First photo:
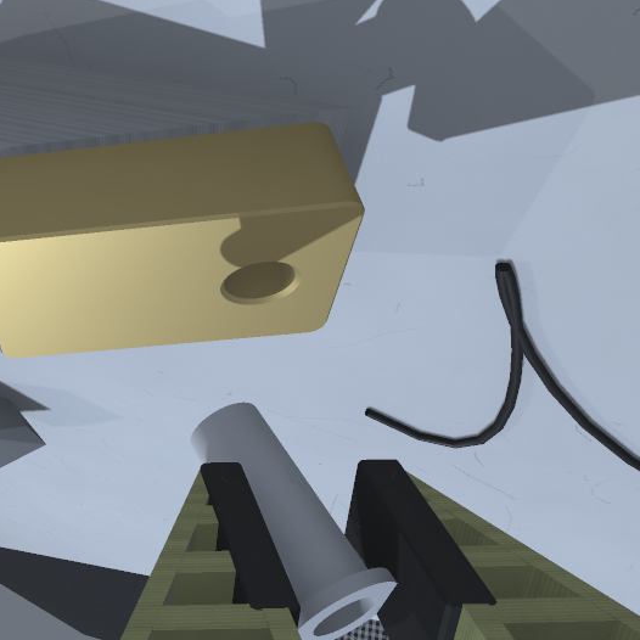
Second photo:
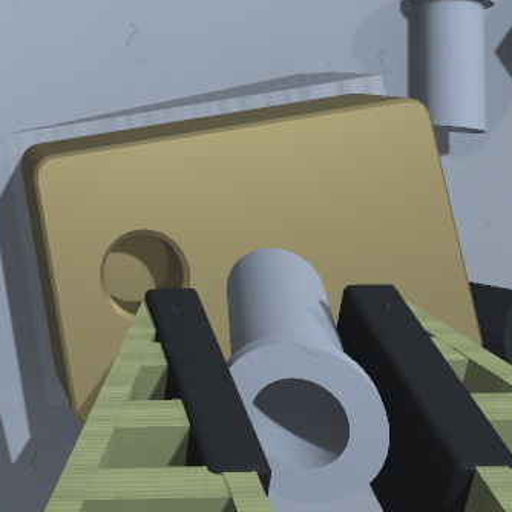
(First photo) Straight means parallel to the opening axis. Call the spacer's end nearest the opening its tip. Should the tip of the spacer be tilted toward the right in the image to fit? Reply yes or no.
yes
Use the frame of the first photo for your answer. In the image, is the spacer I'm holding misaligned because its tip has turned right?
No
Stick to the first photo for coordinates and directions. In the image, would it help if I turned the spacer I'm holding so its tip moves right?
Yes
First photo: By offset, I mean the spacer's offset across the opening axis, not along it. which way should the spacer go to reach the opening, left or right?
right
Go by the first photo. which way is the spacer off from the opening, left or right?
left
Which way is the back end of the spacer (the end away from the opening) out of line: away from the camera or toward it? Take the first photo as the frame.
Toward it
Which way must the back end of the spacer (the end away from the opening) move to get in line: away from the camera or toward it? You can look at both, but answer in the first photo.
Away from the camera
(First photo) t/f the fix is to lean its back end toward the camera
false
